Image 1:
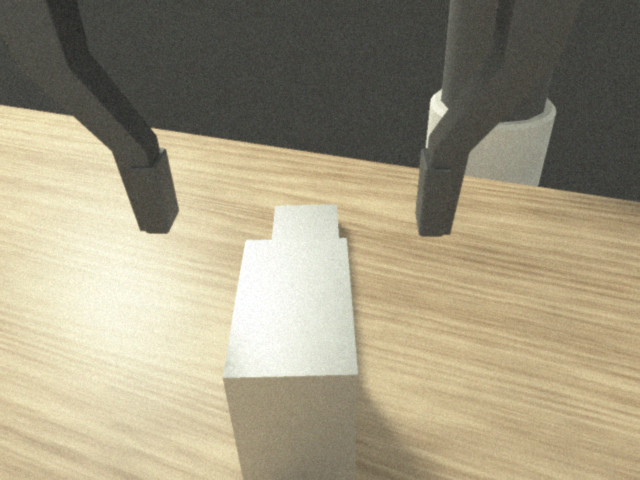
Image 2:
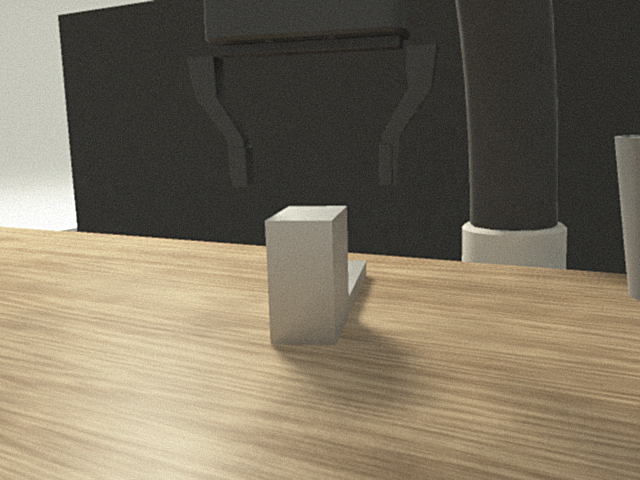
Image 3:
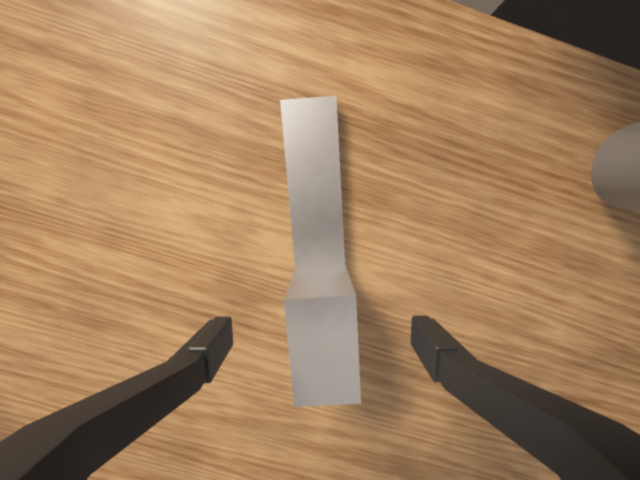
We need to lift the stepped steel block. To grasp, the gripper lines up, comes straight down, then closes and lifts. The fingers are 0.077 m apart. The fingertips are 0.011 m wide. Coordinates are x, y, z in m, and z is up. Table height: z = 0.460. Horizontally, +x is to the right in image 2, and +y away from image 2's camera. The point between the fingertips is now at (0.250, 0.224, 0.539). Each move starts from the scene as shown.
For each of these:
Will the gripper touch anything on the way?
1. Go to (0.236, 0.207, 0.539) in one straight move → No.
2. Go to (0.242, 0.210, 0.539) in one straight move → No.
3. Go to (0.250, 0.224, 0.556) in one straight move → No.
